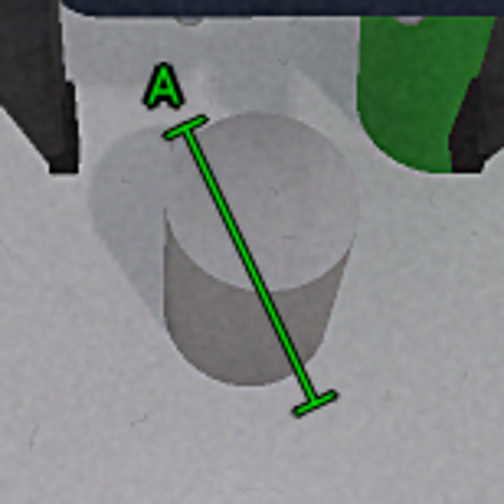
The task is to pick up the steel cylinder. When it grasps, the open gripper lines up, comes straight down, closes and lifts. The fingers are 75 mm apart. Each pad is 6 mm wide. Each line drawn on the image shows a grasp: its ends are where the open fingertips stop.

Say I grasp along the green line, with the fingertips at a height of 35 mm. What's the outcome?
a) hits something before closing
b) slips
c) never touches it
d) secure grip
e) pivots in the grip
d
